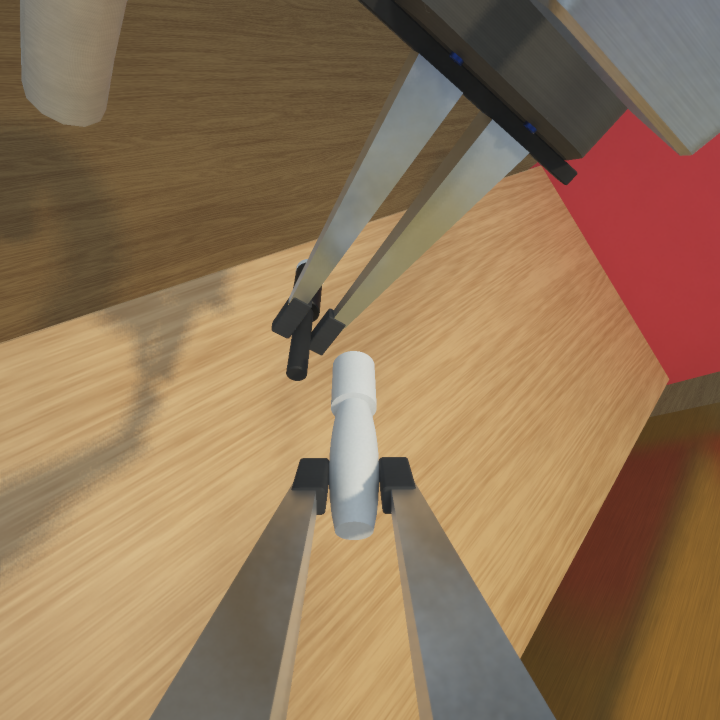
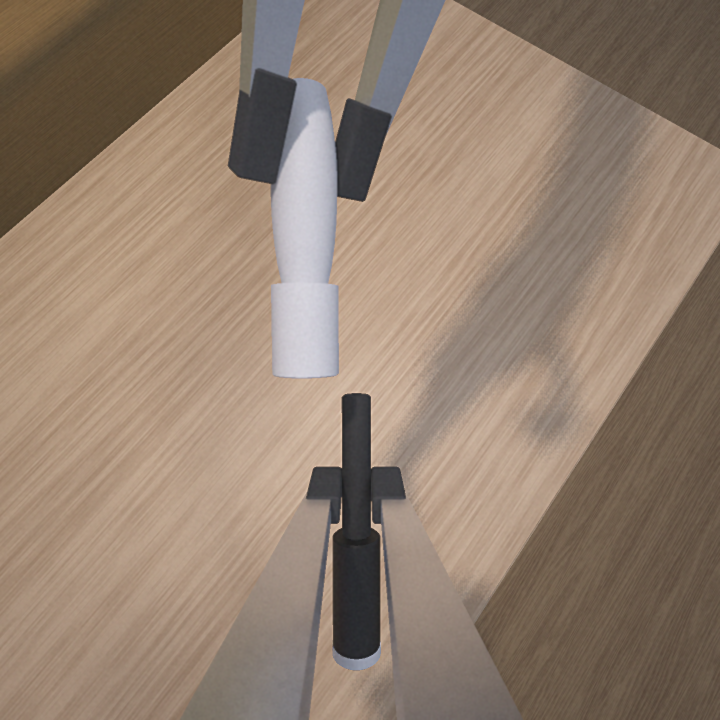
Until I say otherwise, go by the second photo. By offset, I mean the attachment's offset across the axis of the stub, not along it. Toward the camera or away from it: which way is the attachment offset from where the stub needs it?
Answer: Toward
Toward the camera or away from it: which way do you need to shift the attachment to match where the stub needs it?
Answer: Away
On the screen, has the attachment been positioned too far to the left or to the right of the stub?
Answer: It has been positioned too far to the left.
